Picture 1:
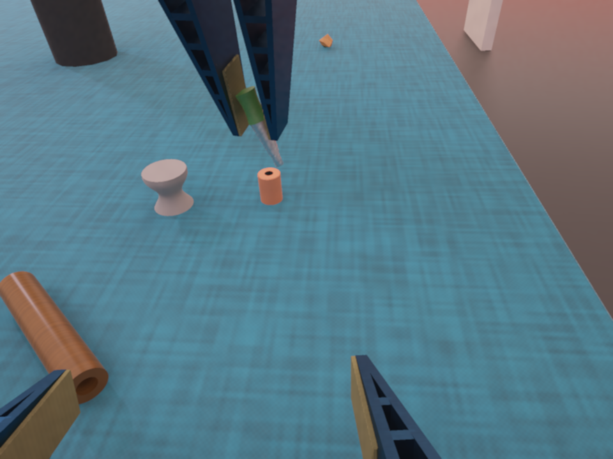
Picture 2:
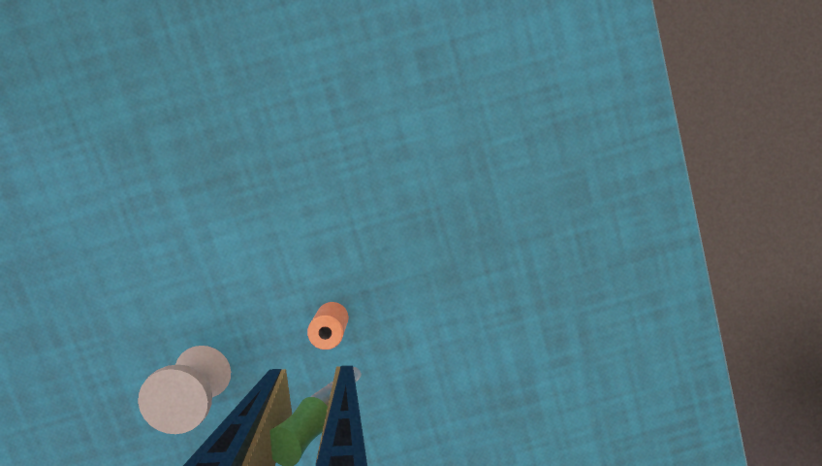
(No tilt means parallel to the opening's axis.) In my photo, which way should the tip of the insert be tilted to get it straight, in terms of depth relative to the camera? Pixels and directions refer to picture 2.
Away from the camera

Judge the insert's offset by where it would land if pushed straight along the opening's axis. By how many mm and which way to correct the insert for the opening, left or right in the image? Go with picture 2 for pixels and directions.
14 mm left

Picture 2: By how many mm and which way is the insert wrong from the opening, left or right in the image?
14 mm right

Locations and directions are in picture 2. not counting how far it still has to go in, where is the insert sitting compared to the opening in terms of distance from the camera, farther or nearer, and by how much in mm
farther, 5 mm

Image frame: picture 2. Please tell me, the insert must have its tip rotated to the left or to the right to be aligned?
To the left.
